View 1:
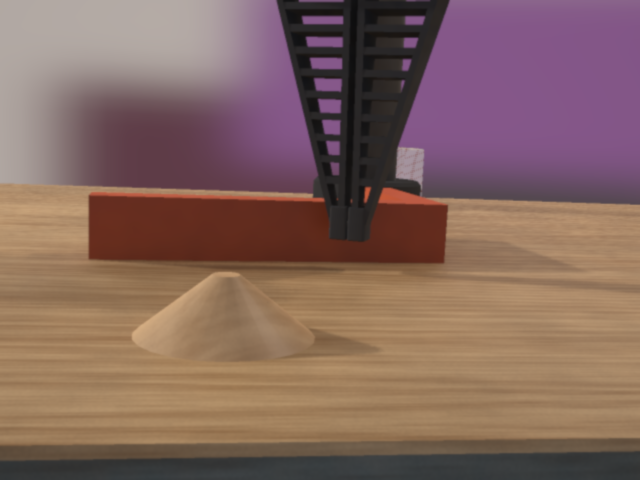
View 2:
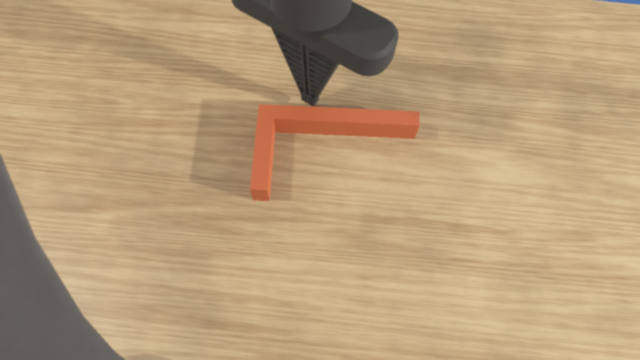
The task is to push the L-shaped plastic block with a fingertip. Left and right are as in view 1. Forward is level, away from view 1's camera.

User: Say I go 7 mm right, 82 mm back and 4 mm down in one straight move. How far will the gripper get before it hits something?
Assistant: All the way
